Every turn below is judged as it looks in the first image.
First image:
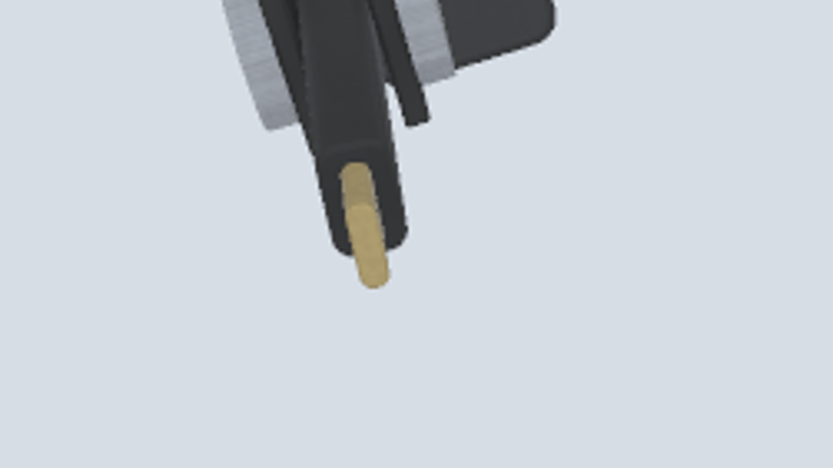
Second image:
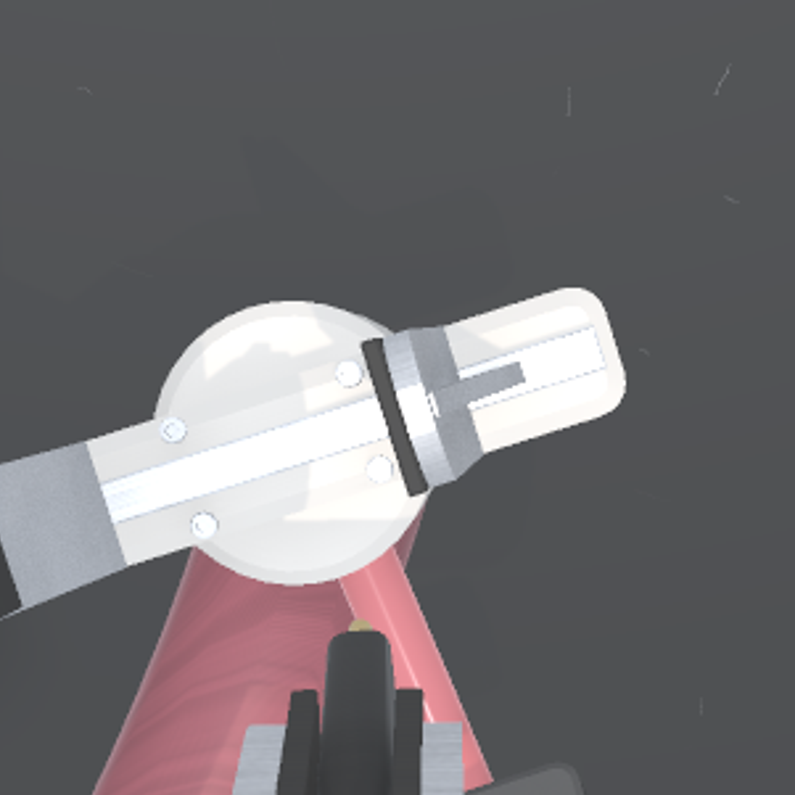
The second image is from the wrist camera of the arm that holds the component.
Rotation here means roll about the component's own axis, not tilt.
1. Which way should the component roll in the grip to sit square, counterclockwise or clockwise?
Counterclockwise

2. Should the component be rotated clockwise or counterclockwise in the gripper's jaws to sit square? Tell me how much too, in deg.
Counterclockwise, 5 degrees
